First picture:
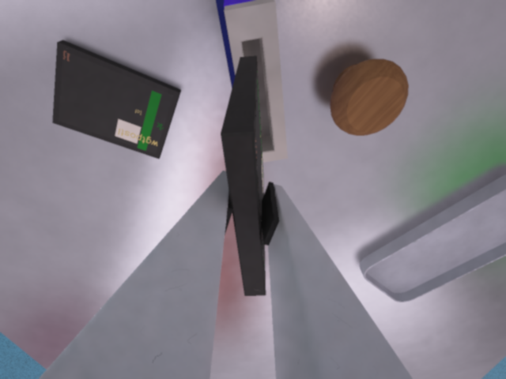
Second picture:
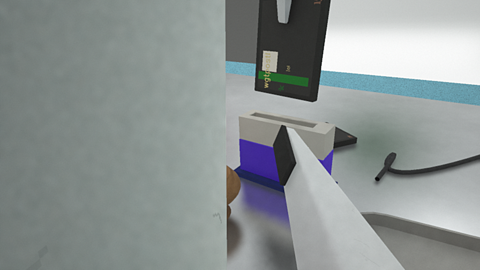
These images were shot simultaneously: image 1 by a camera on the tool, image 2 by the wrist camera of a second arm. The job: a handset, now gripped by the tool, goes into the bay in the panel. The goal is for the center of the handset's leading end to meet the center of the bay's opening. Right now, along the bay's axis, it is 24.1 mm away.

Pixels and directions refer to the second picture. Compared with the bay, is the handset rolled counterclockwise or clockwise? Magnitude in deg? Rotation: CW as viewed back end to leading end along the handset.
Clockwise, 4.1°
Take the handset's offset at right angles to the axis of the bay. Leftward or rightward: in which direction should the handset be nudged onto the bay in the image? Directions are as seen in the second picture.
Leftward
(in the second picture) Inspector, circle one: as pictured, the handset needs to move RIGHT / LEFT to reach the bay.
Left
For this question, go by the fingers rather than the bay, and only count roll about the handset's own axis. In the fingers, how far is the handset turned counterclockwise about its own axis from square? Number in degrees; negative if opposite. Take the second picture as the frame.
21.1
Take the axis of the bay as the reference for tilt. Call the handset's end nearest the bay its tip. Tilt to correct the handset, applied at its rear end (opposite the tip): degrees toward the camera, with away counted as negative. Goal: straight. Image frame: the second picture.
3.3°
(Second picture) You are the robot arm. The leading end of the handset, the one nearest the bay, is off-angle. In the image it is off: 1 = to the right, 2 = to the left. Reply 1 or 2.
2
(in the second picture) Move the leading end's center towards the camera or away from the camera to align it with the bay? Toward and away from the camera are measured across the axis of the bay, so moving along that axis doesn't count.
Towards
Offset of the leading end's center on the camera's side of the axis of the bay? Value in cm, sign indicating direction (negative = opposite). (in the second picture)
-0.63
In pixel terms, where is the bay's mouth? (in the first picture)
(259,102)
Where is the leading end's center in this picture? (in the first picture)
(253,121)
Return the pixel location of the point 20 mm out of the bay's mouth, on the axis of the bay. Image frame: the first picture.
(262,114)
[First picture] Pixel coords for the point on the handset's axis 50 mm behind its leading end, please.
(251,163)
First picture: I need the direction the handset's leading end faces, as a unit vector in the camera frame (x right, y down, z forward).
[0.03, -0.60, 0.80]
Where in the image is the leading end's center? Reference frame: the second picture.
(283,95)
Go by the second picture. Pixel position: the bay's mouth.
(281,119)
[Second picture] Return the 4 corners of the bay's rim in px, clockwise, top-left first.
(249,115), (255,112), (317,123), (312,127)
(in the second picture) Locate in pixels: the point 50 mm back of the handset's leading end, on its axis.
(288,45)
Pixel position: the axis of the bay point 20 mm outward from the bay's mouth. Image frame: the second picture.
(281,101)
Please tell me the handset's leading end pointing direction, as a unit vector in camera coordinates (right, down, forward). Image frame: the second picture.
[-0.03, 0.93, 0.36]
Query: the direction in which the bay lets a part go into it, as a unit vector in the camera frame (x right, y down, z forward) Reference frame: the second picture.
[0.04, 0.92, 0.40]
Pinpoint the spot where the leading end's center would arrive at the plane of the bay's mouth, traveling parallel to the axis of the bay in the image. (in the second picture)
(283,117)
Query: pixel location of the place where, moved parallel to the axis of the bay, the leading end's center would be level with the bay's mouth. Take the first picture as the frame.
(250,106)
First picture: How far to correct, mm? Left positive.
-6.5 mm
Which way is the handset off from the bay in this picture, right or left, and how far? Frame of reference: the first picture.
Left, 6.5 mm
